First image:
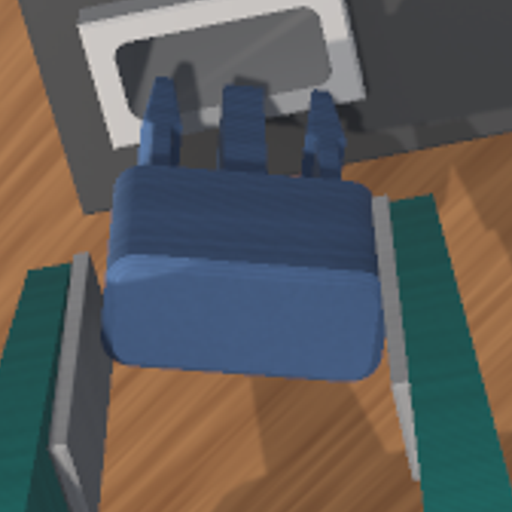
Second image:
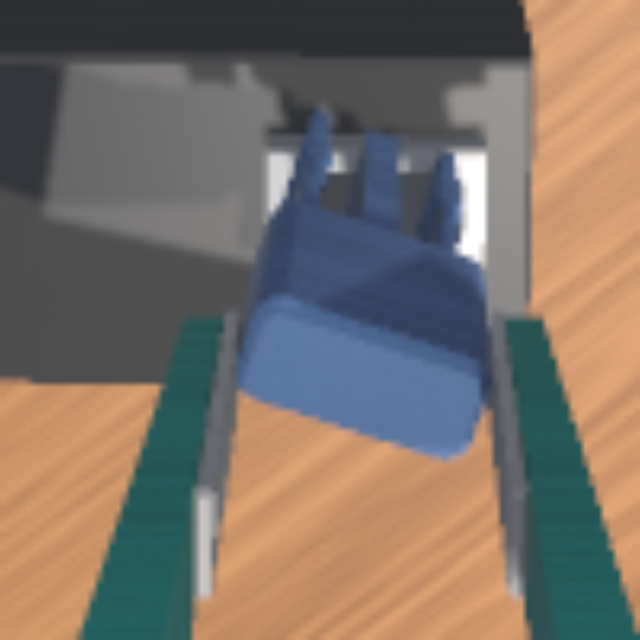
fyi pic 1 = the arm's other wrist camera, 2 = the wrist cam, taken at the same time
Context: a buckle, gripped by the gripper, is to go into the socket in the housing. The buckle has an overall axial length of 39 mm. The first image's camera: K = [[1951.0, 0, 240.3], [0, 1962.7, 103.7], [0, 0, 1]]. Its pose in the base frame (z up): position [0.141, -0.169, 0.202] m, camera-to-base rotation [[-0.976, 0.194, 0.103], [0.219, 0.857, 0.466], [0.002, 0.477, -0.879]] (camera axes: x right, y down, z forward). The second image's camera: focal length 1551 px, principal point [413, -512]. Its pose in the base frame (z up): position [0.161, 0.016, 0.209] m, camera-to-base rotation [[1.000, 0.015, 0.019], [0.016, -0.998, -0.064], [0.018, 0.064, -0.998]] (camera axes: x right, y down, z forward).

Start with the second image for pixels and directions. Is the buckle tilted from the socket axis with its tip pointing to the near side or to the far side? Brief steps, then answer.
Tip at [374, 161]
30 mm back along its center line: [365, 324]
If it were straight, that would be at [372, 311]
The difference has a component of 14.0 px to the far side
At about 9.67 px/mm, that's 14.0 / 9.67 = 1.4 mm
Its tail end leans asin(1.4 / 30) = 3° that way, so its tip points to the near side
Answer: Near side
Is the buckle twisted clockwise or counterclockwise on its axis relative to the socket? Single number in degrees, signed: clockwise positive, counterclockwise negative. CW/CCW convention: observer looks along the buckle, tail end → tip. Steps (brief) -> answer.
Across its tip, its midline runs from [304, 138] to [444, 184]
Matched to the socket, that would run from [300, 159] to [449, 162]
So it's rolled about 18° clockwise
Answer: +18
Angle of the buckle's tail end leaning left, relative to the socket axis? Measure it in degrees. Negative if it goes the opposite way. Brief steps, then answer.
Tip at [374, 161]
30 mm back along its center line: [365, 324]
If it were straight, that would be at [372, 311]
The difference has a component of 6.5 px left
At about 10.04 px/mm, that's 6.5 / 10.04 = 0.6 mm
Its tail end leans asin(0.6 / 30) = 1° that way, so its tip points right
Answer: +1
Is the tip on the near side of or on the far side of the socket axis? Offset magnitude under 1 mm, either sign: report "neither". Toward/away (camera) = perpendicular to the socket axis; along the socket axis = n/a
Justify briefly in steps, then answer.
The second image: tip at [374, 161], socket at [376, 210]
The first image: tip at [239, 118], socket at [223, 64]
Let g be the gap along the axis, d the offset away from the second image's camera, and s the offset to the right in the second image
s ≈ -0.2 mm
In the second image it looks -5.3 mm out along the axis: 0.48 g + 0.88 d = -5.3
In the first image it looks 5.4 mm out along the axis: 0.46 g - 0.86 d + 0.21 s = 5.4
Solving: g = 0.3 mm, d = -6.2 mm
Answer: Near side
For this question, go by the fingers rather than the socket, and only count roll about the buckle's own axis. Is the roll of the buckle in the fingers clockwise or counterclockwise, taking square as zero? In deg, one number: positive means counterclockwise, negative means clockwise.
-18
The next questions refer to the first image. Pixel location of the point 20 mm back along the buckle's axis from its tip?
[242, 215]
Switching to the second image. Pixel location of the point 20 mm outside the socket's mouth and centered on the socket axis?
[374, 309]
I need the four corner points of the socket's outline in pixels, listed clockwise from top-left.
[289, 173], [463, 174], [462, 246], [288, 245]
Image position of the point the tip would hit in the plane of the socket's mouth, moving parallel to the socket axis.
[374, 159]
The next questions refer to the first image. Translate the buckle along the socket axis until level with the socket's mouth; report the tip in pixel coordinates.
[239, 117]
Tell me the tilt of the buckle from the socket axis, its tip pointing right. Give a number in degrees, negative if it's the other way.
-1
